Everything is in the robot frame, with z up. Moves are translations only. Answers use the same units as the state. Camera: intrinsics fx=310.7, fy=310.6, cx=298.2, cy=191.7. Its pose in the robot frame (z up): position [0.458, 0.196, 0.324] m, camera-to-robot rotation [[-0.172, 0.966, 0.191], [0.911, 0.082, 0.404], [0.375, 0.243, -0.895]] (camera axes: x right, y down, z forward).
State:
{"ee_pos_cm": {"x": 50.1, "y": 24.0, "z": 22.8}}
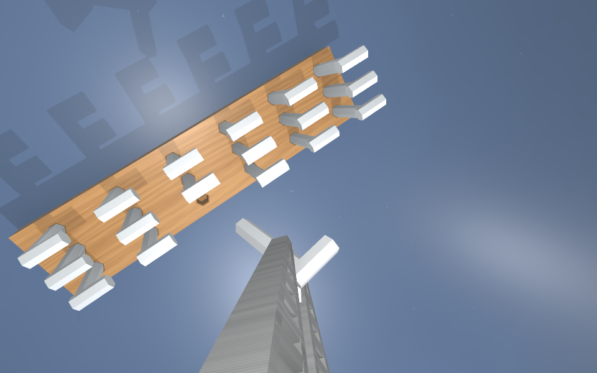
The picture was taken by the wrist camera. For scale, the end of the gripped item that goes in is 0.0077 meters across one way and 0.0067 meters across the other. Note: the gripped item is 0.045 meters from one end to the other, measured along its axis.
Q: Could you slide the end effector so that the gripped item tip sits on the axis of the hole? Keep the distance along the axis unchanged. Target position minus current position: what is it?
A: {"x": 0.7, "y": -0.9, "z": 0.0}
